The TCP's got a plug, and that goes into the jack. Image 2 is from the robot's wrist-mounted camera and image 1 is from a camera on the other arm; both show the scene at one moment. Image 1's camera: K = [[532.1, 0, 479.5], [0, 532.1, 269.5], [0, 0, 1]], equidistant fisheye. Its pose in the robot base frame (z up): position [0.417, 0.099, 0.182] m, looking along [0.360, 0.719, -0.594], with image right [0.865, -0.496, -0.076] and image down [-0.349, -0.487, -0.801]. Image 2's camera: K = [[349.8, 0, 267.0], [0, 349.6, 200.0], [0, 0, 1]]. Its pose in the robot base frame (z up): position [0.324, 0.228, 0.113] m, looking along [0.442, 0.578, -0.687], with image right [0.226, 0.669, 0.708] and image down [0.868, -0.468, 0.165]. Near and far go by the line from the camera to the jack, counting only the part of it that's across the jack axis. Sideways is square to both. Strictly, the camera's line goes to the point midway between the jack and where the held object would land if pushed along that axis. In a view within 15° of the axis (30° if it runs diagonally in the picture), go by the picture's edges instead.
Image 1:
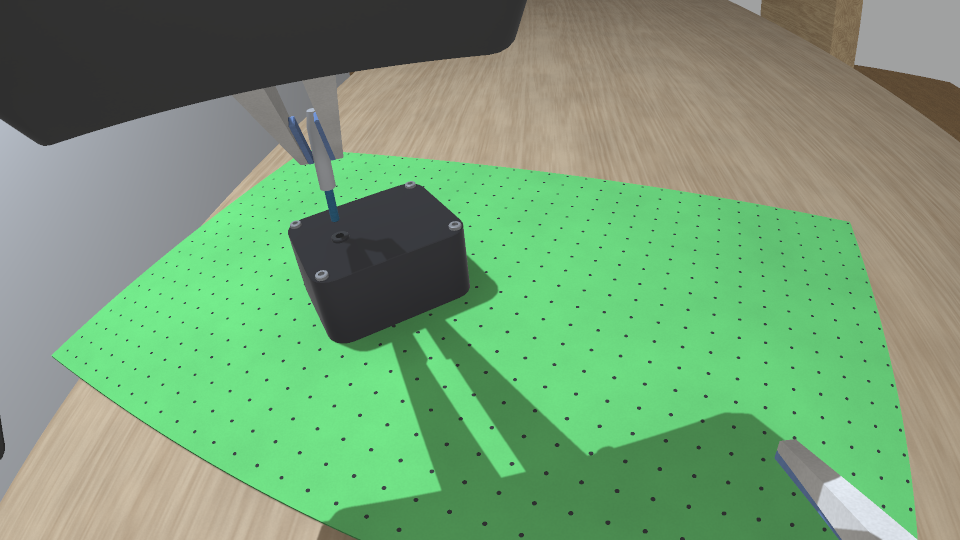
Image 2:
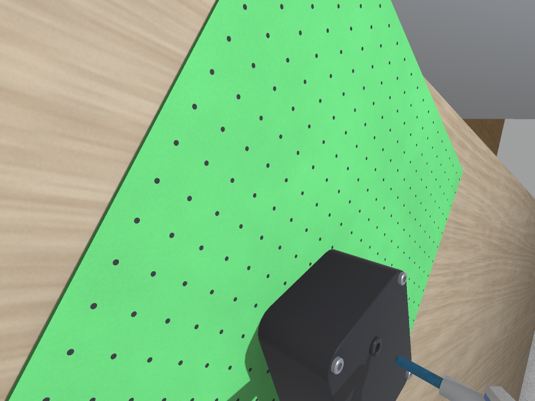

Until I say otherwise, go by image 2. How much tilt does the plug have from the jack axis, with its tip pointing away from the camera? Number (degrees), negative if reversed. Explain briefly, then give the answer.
If it were straight, the plug would be seen about 72° from end-on
It's seen about 71° from end-on
Its back end leans 72 - 71 = 1° towards the camera, so its tip points away from the camera
=> 1
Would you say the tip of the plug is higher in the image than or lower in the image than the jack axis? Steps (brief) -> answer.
Tip at (396, 359), jack at (377, 347)
Gap along the axis ≈ 9.0 mm
Pushed straight in, it lands at (376, 348)
Its miss has a component of 1.8 px down in the image
Scale that way ≈ 2.47 px/mm
Offset = 1.8 / 2.47 = 0.7 mm
=> lower
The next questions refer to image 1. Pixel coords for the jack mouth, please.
(339, 235)
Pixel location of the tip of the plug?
(335, 220)
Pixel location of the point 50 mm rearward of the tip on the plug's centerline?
(314, 120)
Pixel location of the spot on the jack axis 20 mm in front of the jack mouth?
(330, 198)
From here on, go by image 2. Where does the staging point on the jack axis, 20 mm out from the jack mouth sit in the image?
(426, 371)
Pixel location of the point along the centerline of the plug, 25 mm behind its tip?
(464, 396)
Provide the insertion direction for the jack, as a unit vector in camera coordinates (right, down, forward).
[-0.71, -0.16, 0.69]
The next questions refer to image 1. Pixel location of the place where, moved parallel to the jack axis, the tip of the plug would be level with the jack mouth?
(339, 236)
